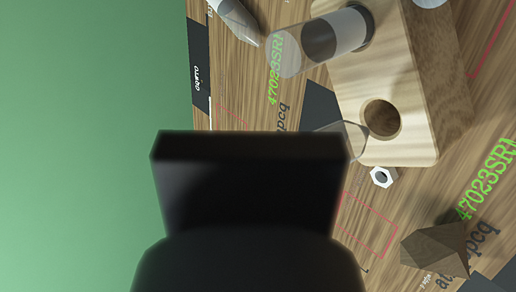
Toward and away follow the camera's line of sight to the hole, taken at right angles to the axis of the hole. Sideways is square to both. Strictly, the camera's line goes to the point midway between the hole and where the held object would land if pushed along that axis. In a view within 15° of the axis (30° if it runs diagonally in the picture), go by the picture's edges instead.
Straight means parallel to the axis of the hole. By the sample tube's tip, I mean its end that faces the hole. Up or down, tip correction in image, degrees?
Up 5°

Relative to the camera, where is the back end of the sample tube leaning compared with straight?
Toward the camera

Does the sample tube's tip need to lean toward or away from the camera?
It needs to lean toward the camera.

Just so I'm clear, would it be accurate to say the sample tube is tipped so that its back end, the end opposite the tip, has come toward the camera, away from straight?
Yes
